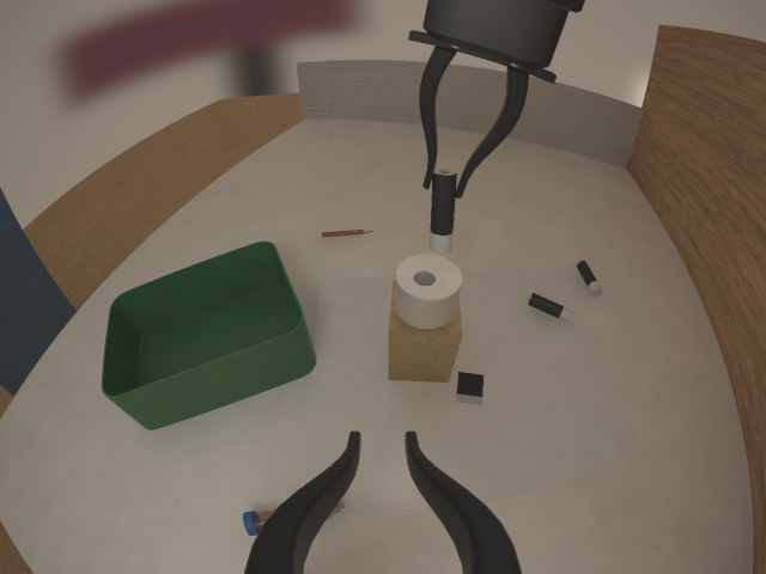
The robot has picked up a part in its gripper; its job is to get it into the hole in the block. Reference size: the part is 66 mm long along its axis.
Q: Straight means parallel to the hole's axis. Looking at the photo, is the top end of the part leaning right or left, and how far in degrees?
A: Left, 3°
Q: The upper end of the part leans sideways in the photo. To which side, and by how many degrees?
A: Left, 3°
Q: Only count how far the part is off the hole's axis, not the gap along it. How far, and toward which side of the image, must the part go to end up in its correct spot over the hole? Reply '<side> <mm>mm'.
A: left 10.5mm
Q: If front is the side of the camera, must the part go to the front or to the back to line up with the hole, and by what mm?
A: To the front, 4.6 mm.
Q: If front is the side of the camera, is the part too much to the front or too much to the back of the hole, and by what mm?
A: Too much to the back, 4.6 mm.
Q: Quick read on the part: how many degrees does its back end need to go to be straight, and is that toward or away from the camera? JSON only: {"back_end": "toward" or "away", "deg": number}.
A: {"back_end": "toward", "deg": 12}
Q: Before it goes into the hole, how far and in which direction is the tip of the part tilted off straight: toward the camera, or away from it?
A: 12° toward the camera
